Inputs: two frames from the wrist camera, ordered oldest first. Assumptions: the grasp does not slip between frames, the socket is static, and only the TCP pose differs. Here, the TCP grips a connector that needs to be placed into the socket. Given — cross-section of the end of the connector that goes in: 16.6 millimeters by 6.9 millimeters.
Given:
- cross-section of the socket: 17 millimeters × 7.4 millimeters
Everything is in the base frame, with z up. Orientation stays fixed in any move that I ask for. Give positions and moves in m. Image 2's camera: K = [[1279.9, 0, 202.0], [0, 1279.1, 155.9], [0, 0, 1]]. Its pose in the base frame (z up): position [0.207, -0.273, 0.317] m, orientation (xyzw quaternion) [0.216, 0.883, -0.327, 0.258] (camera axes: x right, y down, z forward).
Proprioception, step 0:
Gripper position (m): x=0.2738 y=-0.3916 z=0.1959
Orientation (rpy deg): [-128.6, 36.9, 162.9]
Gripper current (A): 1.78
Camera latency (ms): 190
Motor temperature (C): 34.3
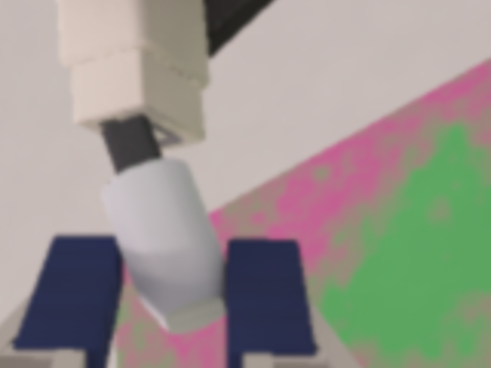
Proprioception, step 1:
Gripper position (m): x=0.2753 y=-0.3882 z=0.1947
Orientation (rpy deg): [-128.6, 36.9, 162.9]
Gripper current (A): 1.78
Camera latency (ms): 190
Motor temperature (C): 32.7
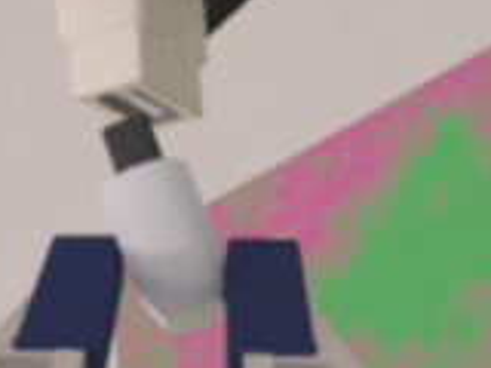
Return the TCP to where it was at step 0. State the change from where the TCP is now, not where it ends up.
x=-0.0015 y=-0.0034 z=0.0012
